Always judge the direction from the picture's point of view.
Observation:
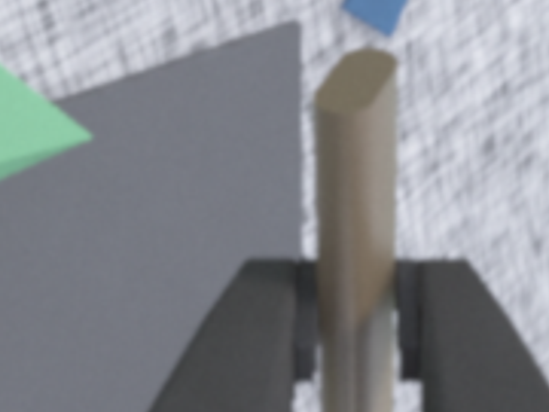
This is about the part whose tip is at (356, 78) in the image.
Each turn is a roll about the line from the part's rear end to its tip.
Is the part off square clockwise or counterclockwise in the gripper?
Clockwise

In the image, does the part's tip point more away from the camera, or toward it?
Toward
